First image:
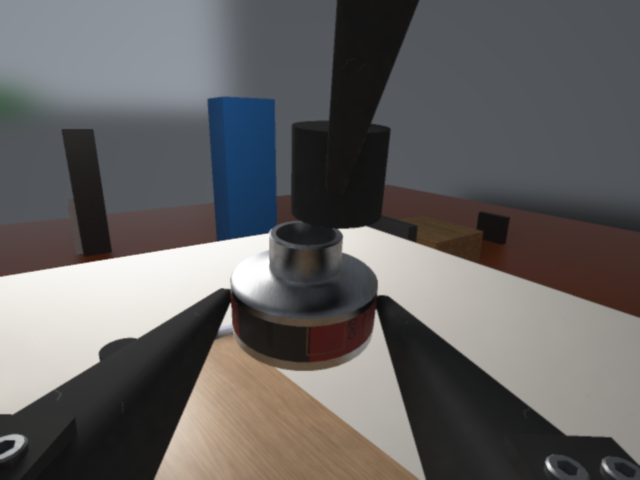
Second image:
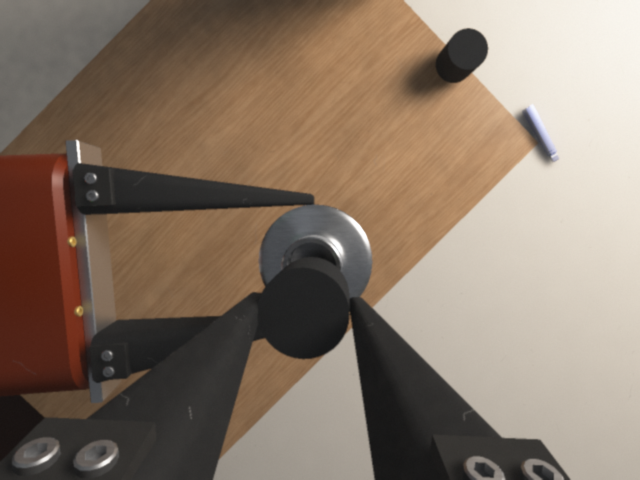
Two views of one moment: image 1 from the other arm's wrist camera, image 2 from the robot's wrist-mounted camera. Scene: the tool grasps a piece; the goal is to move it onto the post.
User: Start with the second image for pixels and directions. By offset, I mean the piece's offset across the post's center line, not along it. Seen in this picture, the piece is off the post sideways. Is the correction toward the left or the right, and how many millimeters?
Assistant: Toward the left, 0.7 mm
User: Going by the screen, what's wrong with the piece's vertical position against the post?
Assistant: It's low
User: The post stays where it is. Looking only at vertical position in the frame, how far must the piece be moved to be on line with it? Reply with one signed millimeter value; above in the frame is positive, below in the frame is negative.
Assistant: +10.9 mm
